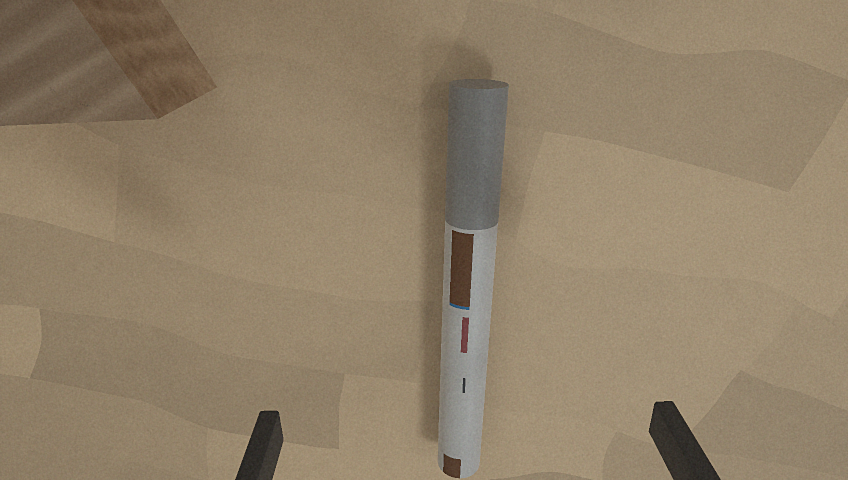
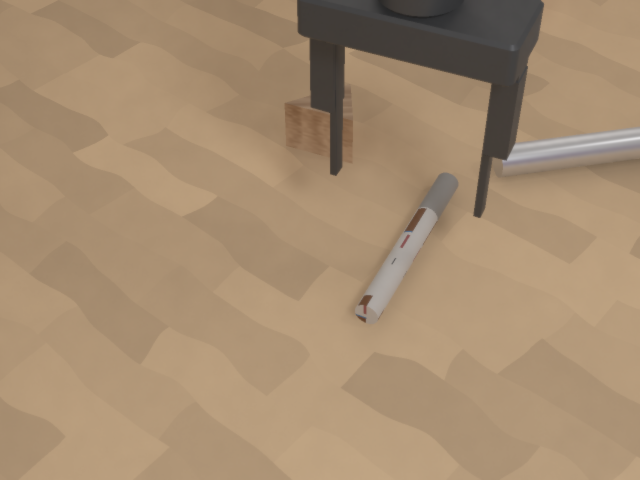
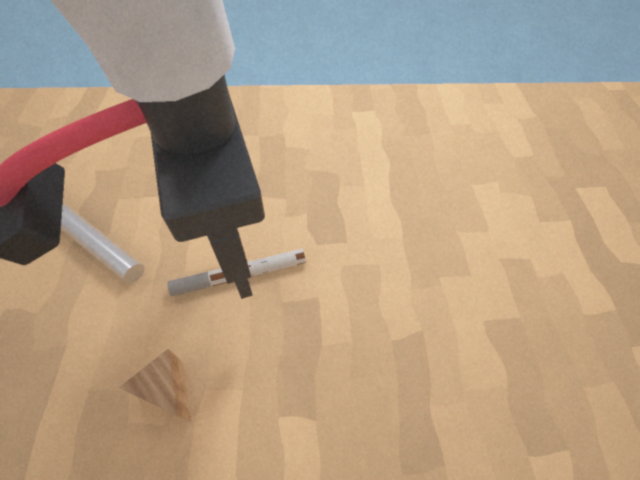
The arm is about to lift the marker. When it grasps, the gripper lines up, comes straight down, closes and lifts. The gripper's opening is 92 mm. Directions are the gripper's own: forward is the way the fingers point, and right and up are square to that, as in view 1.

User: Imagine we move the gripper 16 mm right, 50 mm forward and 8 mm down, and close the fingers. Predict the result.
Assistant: It's held firmly, and lifts cleanly.

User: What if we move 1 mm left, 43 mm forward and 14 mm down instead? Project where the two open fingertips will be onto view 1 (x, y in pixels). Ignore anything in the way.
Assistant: (313, 364) and (592, 357)

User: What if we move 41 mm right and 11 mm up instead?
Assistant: (447, 388) and (829, 379)

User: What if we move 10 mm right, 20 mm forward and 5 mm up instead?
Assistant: (331, 357) and (661, 349)
